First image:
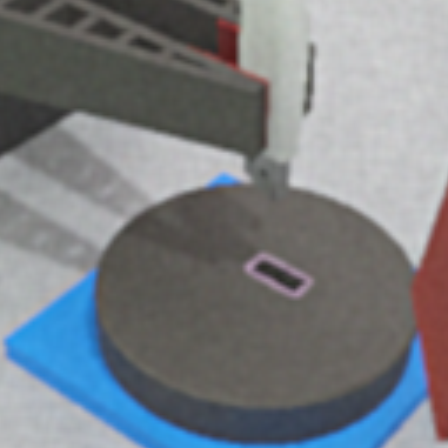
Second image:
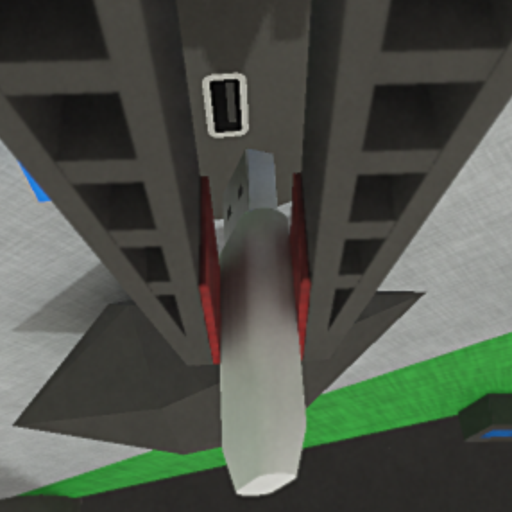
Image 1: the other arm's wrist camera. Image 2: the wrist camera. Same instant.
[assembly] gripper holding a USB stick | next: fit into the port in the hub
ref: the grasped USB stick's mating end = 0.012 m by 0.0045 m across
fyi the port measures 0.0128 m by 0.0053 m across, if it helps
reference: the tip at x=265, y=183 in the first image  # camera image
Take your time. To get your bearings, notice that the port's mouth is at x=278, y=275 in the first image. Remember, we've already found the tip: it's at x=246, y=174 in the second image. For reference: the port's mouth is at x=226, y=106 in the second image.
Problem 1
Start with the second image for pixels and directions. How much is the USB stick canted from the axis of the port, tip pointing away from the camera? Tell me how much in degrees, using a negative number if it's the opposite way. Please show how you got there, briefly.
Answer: If it were straight, the USB stick would be seen about 51° from end-on
It's seen about 51° from end-on
Its back end leans 51 - 51 = 0°
Final answer: 0

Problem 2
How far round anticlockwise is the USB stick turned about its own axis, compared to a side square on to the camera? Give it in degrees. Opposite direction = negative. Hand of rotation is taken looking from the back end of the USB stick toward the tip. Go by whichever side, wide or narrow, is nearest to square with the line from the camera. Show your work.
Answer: Across its tip, its midline runs from x=233, y=172 to x=260, y=177
Square to the camera, that would run from x=232, y=175 to x=261, y=174
So it's rolled about 21° clockwise
Final answer: -21

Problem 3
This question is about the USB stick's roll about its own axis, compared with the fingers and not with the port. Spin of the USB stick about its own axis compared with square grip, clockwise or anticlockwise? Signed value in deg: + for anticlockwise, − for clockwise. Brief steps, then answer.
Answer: Across its tip, its midline runs from x=233, y=172 to x=260, y=177
Square in the fingers, that would run from x=232, y=175 to x=261, y=174
So it's rolled about 21° clockwise
Final answer: -21

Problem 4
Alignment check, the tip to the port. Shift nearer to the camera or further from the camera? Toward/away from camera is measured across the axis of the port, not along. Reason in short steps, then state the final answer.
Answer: The second image: tip at x=246, y=174, port at x=226, y=106
The first image: tip at x=265, y=183, port at x=278, y=275
Let g be the gap along the axis, d the offset away from the second image's camera, and s the offset to the right in the second image
s ≈ 2.1 mm
In the second image it looks 10.2 mm out along the axis: 0.71 g + 0.7 d - 0.01 s = 10.2
In the first image it looks 19.5 mm out along the axis: 0.74 g - 0.34 d + 0.58 s = 19.5
Solving: g = 21.4 mm, d = -7.1 mm
Final answer: further

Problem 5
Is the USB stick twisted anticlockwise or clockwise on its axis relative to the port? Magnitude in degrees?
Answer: 21 degrees clockwise

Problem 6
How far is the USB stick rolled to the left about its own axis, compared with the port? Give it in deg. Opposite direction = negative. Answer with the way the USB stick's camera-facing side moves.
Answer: -21

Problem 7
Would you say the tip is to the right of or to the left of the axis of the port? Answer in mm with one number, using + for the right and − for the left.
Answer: +2.1

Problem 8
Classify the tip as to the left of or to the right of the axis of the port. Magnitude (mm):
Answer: 2.1 mm right

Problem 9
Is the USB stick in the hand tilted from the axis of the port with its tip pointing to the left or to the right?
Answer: right

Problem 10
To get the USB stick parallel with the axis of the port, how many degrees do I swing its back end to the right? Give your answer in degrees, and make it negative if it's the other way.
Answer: +3

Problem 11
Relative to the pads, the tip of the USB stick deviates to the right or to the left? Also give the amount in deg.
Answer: 1 degree left
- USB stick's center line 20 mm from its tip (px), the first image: x=270, y=106
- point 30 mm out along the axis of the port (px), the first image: x=290, y=167
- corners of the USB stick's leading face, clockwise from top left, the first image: x=241, y=171, x=259, y=164, x=289, y=195, x=271, y=202
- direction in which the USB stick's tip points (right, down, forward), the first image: [0.01, 0.63, 0.78]
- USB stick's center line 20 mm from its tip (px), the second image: x=253, y=287
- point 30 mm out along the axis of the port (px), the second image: x=241, y=247
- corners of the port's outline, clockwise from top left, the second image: x=208, y=80, x=239, y=78, x=242, y=130, x=214, y=133
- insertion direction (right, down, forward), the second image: [-0.11, -0.90, 0.43]
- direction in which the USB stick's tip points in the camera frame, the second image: [-0.06, -0.90, 0.43]
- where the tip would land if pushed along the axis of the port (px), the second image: x=235, y=74
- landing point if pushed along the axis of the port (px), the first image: x=258, y=257
